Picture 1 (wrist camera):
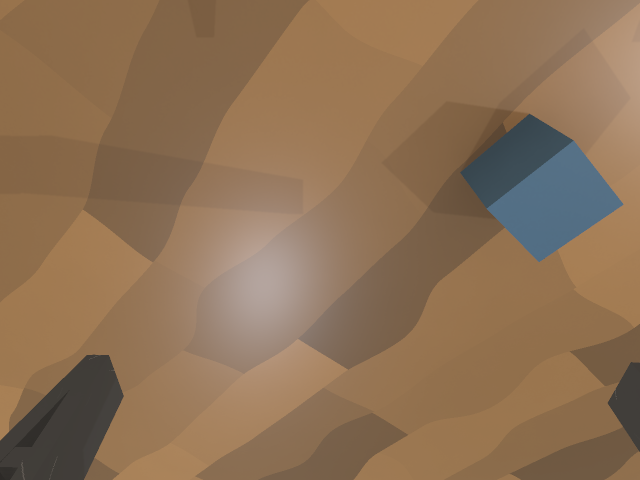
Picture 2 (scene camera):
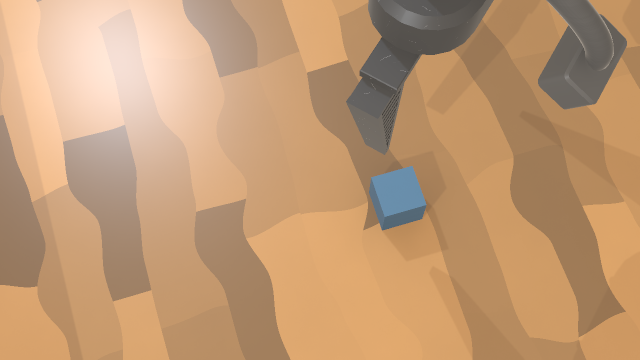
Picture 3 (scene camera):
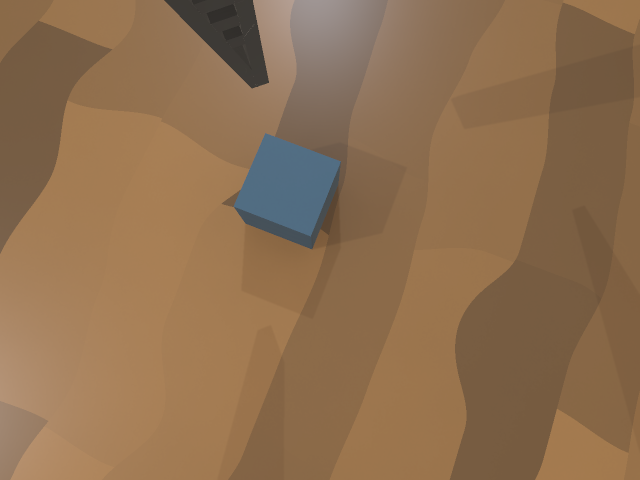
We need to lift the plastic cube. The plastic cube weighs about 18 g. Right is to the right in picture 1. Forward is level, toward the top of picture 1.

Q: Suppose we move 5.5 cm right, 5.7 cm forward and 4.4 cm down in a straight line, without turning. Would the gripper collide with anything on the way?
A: No.
